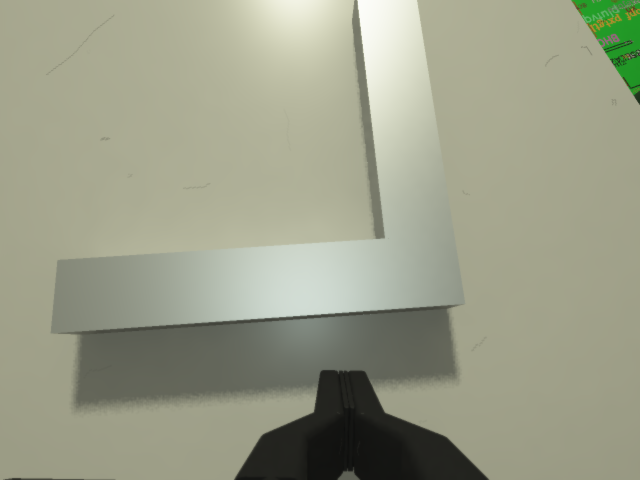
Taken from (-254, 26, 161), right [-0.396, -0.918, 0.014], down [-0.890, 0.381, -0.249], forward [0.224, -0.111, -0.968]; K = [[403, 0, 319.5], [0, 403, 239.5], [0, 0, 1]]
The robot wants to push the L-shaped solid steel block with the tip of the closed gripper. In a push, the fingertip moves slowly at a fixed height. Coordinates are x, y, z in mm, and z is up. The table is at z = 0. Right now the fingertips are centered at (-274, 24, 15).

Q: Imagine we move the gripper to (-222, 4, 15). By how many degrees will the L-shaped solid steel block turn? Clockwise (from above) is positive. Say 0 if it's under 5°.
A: 0
